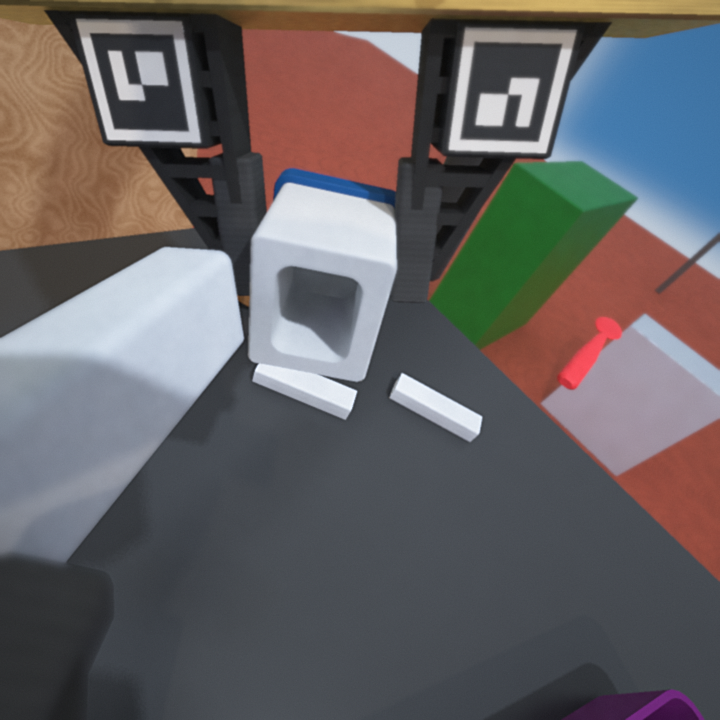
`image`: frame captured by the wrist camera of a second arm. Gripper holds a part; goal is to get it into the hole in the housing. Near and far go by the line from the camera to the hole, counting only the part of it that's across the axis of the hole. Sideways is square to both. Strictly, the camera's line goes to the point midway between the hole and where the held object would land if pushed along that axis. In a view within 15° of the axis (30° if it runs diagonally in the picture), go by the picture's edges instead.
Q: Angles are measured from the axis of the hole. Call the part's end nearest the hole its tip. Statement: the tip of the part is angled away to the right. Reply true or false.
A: true
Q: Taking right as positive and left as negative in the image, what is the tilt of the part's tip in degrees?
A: 9.5°
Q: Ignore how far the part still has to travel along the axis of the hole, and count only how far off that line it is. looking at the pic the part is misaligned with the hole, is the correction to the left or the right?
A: to the right
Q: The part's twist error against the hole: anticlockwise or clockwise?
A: The twist error is anticlockwise.
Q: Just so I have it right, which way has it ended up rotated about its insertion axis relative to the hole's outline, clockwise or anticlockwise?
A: Anticlockwise
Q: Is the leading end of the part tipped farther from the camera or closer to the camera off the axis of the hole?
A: farther
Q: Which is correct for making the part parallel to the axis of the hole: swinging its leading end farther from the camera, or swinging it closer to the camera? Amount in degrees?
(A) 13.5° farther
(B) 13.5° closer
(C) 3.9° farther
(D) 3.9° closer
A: D
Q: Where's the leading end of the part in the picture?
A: (202, 298)
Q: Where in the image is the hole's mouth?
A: (314, 318)
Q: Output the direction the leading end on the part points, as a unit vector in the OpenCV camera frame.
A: [0.19, -0.54, 0.82]
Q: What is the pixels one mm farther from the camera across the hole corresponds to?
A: 4.8
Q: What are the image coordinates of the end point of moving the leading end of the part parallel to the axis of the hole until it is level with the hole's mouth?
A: (212, 283)
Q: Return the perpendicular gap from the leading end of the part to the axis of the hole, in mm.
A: 17 mm
